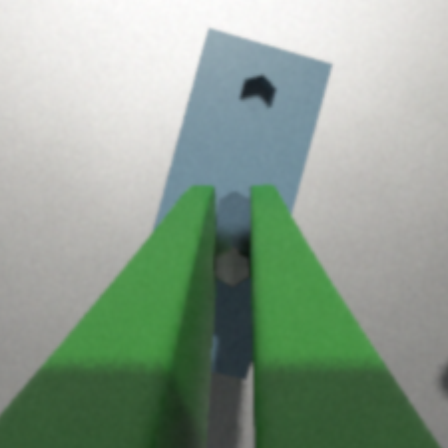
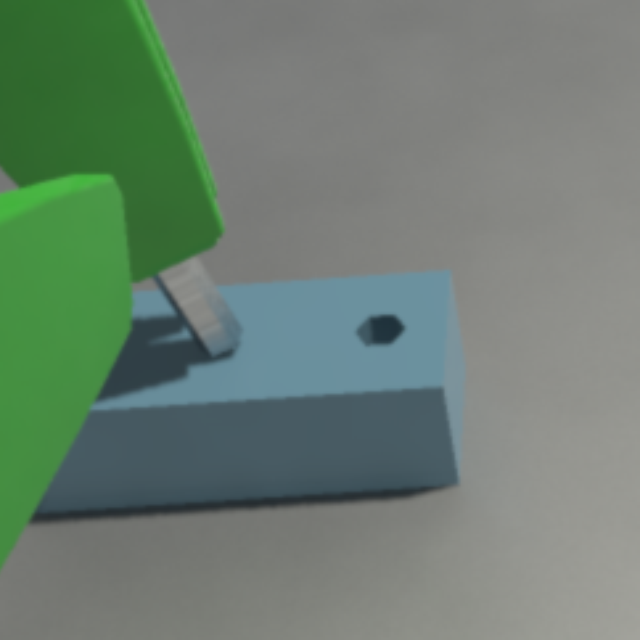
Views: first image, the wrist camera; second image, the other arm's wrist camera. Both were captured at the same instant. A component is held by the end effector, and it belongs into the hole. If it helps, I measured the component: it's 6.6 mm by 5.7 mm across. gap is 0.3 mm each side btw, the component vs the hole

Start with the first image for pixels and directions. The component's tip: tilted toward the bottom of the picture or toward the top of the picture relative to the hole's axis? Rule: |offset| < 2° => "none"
Up
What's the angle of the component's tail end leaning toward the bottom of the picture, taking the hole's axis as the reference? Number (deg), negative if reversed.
14
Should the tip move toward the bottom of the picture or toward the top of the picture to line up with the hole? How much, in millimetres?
21.6 mm up
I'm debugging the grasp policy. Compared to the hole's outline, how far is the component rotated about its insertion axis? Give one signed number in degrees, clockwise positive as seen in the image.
-17°
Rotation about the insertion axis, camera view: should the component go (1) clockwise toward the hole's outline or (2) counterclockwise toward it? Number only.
1
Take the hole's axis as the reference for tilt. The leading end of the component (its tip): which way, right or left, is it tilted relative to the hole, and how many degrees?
Right, 5°
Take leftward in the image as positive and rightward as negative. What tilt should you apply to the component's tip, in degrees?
5°
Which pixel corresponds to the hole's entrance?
(258, 93)
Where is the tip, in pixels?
(234, 206)
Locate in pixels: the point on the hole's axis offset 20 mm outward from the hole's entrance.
(271, 81)
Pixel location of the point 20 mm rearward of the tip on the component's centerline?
(233, 240)
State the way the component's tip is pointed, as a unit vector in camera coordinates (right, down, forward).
[-0.01, -0.30, 0.96]
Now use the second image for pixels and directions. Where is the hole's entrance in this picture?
(380, 330)
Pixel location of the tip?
(223, 342)
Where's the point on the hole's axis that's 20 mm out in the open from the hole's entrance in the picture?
(358, 218)
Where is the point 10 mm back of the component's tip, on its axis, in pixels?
(189, 290)
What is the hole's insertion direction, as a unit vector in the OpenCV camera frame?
[0.06, 0.79, 0.61]
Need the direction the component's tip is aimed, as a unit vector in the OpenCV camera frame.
[0.32, 0.76, 0.57]
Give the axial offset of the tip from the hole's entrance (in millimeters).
0.9
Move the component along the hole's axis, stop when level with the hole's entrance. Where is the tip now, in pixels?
(224, 346)
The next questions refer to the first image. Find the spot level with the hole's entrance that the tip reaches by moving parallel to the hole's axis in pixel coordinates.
(234, 206)
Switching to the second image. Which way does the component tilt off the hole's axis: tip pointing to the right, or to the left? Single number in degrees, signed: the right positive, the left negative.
14
